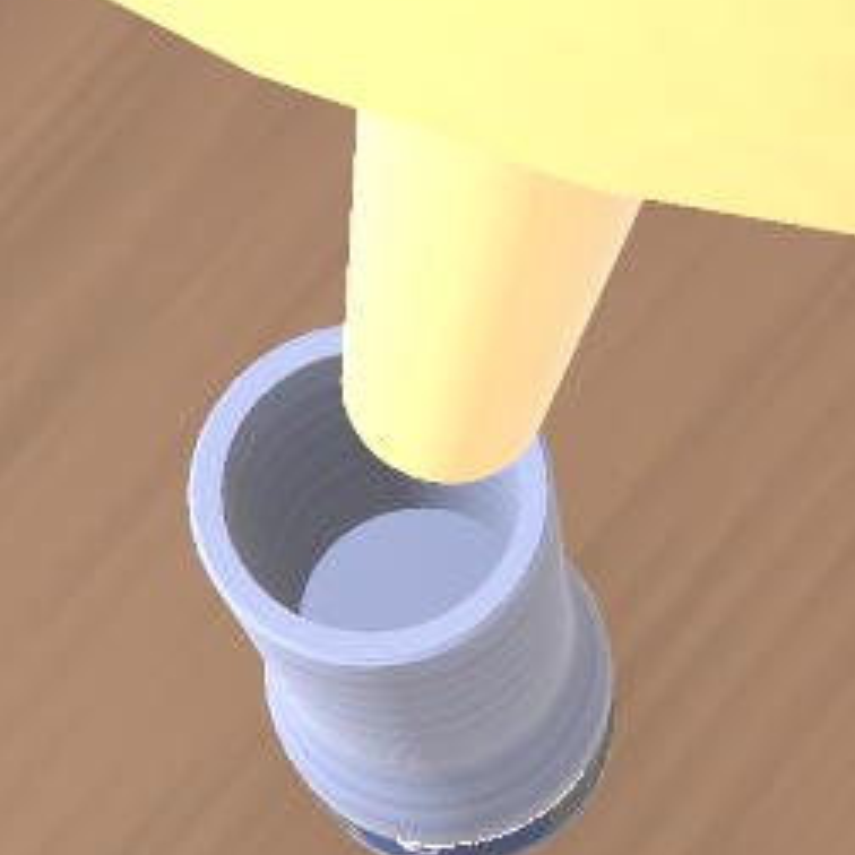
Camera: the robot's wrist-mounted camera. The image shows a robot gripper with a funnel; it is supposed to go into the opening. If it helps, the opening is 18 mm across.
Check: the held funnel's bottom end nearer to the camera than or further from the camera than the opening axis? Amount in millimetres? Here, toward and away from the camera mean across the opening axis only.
6.6 mm nearer

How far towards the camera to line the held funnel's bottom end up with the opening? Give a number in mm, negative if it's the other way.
-6.6

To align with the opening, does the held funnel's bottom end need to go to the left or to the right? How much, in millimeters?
5.4 mm left

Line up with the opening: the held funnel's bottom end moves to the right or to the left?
left

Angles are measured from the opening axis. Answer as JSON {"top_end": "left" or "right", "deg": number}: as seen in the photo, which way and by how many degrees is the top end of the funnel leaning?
{"top_end": "right", "deg": 10}

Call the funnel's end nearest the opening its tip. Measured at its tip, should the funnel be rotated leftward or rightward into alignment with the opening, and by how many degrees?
Rightward, 10°

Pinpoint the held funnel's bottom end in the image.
[445, 387]

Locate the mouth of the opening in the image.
[372, 490]

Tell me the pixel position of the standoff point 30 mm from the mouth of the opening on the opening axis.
[299, 297]

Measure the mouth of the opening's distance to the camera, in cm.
15.0 cm

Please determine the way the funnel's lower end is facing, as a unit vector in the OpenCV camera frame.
[-0.27, 0.20, 0.94]

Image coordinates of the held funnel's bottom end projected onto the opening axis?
[298, 292]

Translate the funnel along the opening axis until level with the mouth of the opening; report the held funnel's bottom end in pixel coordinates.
[488, 565]

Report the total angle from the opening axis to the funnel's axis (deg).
10
